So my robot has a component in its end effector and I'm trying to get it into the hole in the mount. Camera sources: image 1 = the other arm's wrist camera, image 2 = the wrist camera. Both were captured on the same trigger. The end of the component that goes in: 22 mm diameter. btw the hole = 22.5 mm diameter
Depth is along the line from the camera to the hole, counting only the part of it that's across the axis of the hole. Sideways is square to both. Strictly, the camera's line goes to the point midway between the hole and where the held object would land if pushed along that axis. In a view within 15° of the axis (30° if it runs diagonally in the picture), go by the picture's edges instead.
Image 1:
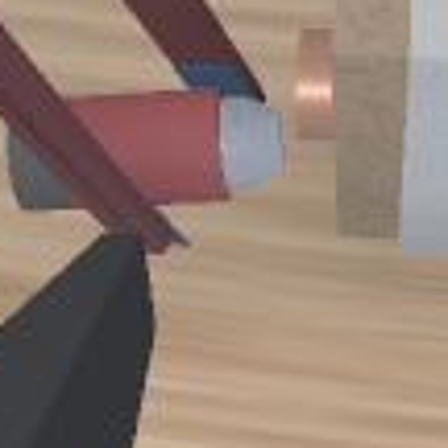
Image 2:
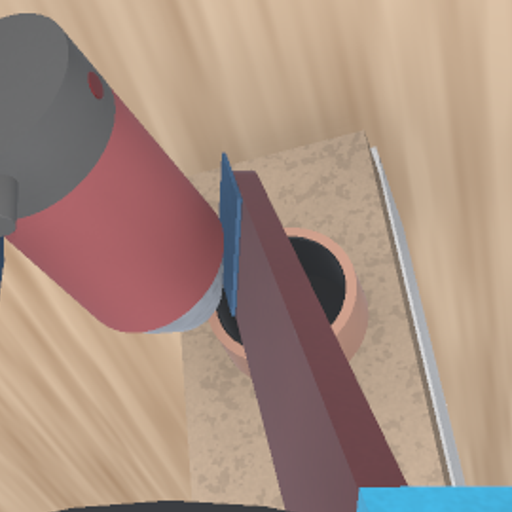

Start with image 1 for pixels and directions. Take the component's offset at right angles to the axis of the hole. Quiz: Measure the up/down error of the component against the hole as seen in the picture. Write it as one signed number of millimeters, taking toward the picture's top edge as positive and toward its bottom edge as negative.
-13.7 mm
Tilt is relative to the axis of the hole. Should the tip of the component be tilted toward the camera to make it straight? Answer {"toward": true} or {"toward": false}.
{"toward": true}
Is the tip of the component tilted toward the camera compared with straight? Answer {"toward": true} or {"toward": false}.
{"toward": false}
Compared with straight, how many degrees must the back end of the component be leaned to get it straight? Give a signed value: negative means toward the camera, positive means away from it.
+4°
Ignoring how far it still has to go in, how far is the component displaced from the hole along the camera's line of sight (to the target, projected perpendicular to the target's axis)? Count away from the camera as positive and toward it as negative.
-7.7 mm
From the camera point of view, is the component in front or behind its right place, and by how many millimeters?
In front, 7.7 mm
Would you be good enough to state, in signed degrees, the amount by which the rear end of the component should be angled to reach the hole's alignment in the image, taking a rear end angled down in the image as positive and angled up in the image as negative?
-6°
